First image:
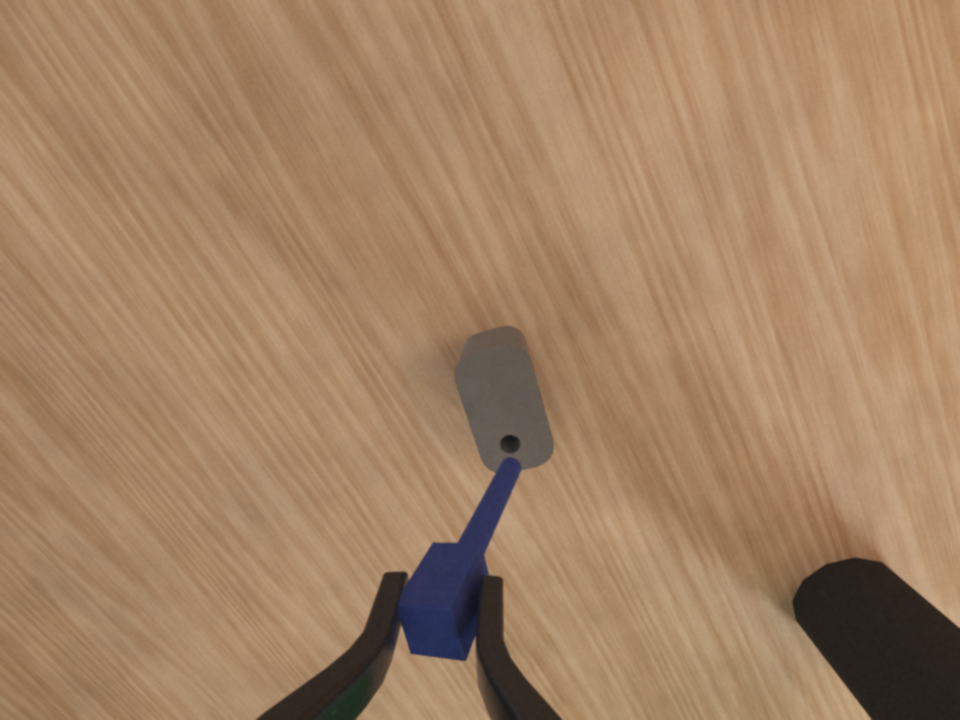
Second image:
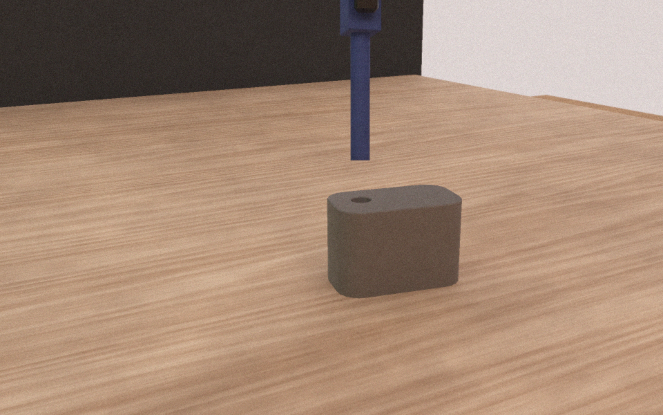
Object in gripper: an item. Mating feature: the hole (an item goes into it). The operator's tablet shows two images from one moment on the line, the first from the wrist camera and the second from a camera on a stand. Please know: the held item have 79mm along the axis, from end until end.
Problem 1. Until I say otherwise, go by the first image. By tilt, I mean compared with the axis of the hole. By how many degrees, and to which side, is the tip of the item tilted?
15° to the right
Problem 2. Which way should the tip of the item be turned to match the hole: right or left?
Left
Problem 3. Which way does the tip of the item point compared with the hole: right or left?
Right
